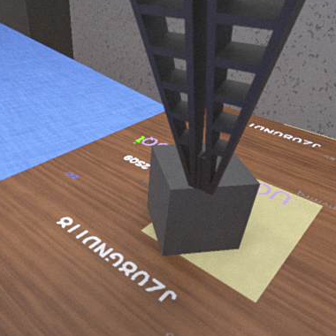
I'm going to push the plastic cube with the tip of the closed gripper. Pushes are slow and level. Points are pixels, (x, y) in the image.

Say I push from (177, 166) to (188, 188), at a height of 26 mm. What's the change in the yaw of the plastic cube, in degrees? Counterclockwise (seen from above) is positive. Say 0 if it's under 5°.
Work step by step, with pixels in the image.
In the image, it goes mostly down.
The center of mass is at (194, 196).
The push's line passes through the center of mass.
Pushing down, through the center of mass, slides it with almost no turn.
Answer: 0
